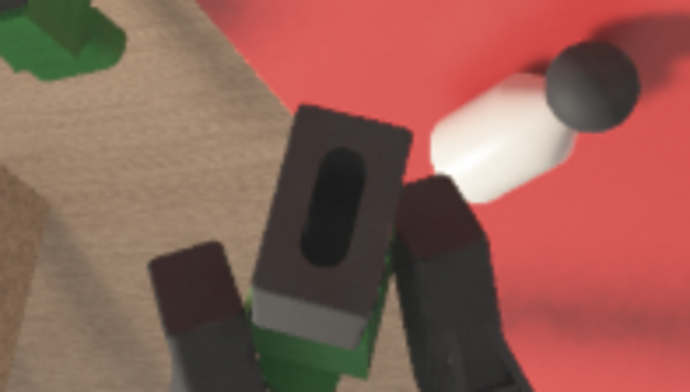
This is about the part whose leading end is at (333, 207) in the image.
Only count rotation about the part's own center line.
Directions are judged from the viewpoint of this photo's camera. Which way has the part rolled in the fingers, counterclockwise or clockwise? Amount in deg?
31° clockwise

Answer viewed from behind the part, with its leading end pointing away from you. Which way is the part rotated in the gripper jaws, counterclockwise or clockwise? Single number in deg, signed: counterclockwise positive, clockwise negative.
31

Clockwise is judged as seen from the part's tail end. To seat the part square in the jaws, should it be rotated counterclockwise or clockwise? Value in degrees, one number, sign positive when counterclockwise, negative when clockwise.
-31
